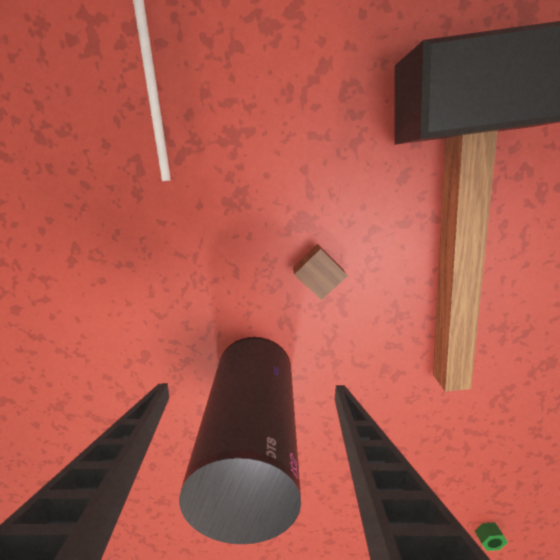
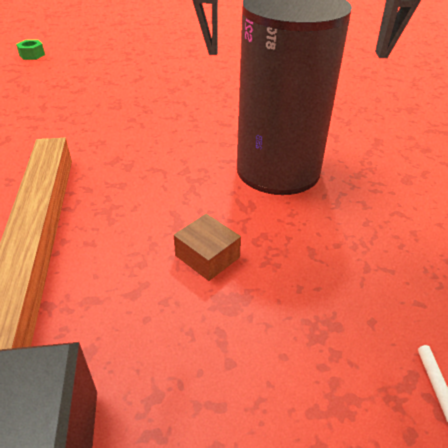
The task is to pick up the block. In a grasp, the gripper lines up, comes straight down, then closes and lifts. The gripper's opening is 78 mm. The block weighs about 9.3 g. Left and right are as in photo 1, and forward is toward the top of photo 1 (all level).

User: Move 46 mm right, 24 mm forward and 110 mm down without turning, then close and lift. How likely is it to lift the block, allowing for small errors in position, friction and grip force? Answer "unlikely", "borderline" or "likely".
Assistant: likely

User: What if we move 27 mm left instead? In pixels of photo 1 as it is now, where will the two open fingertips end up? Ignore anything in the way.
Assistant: [109, 391] and [276, 392]

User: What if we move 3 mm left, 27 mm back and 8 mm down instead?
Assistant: [173, 423] and [322, 424]
